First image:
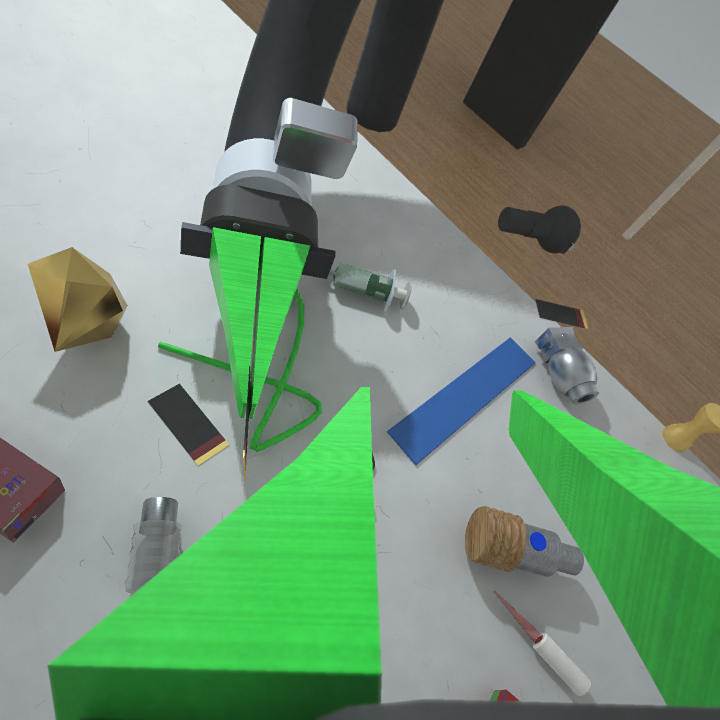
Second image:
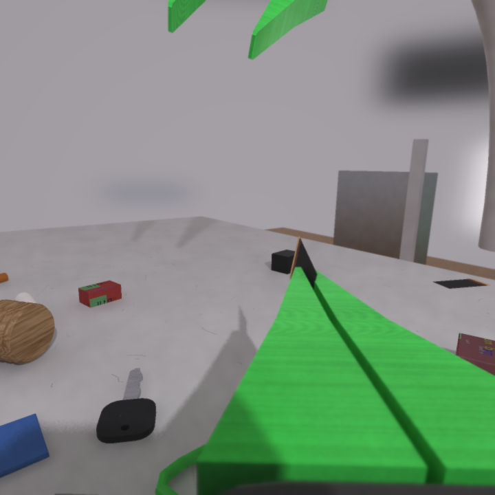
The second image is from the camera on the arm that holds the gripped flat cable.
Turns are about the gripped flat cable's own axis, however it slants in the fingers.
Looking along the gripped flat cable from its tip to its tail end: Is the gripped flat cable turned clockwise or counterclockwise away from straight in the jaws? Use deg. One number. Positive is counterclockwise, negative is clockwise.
8.7

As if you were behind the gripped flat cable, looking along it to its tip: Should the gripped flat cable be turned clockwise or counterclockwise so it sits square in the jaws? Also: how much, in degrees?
Counterclockwise, 8.7 degrees
